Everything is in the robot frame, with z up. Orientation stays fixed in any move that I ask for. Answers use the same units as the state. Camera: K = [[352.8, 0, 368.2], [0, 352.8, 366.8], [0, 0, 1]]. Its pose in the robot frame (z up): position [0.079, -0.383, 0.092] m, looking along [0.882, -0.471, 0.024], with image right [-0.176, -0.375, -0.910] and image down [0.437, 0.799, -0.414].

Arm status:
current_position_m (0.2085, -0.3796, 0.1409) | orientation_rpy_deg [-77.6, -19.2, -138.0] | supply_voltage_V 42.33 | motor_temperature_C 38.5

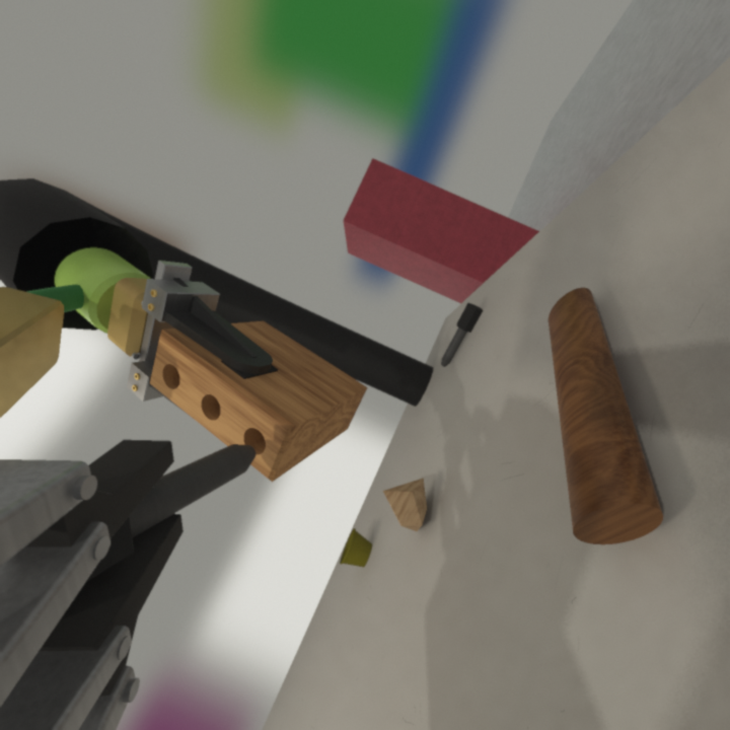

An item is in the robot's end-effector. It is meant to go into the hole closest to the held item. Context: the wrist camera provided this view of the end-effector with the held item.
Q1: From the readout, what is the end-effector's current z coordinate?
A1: 0.1409 m

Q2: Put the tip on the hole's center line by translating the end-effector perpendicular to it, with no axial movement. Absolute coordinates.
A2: (0.2113, -0.3794, 0.1464)

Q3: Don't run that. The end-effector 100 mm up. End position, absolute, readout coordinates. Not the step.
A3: (0.2085, -0.3796, 0.2409)

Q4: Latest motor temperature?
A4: 38.5 C
